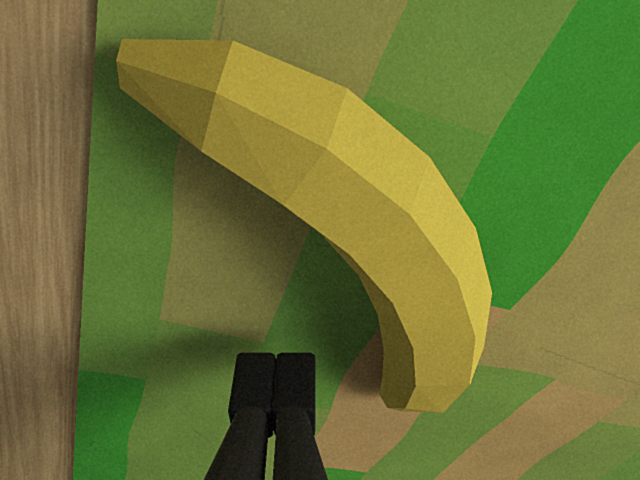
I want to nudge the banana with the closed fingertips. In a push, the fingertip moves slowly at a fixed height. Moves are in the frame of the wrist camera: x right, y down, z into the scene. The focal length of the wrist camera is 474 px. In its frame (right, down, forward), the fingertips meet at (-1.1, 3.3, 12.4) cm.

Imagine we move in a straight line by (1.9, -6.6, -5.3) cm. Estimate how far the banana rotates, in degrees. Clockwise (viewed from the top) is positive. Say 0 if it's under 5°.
35
